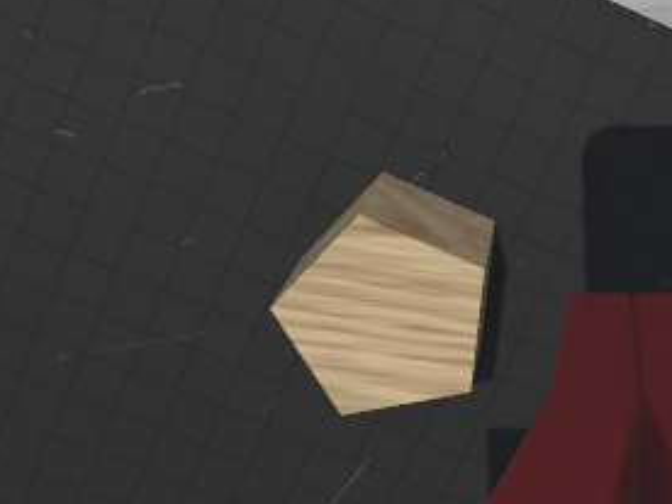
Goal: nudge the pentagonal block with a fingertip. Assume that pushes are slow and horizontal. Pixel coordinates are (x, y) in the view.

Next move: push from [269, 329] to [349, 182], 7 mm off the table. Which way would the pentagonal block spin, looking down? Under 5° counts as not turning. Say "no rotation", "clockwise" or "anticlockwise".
clockwise
